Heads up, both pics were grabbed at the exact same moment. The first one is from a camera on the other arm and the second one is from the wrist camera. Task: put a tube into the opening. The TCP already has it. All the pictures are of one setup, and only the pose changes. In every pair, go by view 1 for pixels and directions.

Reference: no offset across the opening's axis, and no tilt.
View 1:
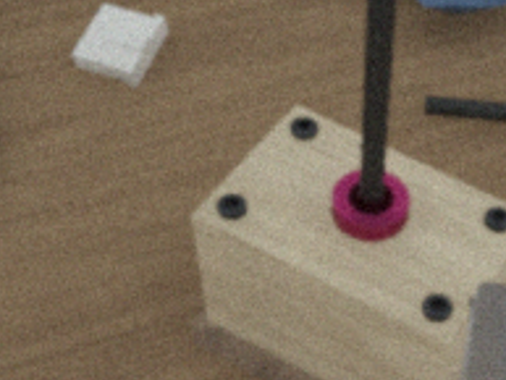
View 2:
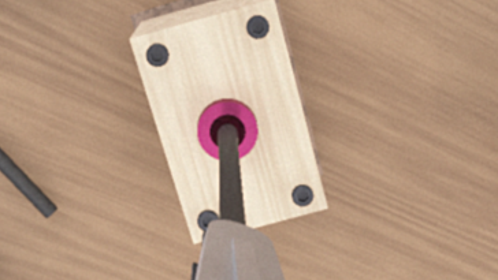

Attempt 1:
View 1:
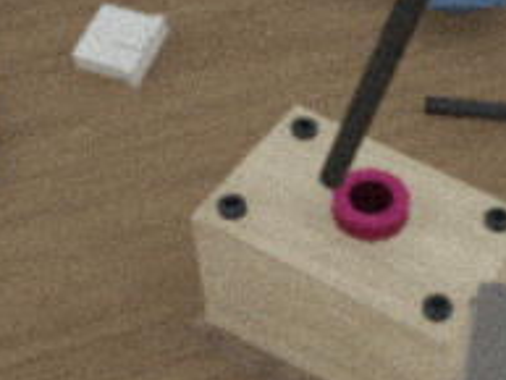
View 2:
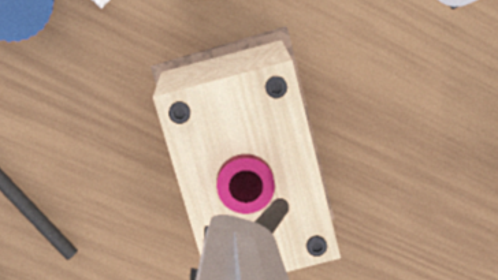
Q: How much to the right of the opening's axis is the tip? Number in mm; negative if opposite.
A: -8
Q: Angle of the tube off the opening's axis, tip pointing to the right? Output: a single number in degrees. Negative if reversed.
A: -16
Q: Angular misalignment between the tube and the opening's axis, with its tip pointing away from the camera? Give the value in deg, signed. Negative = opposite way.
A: 2
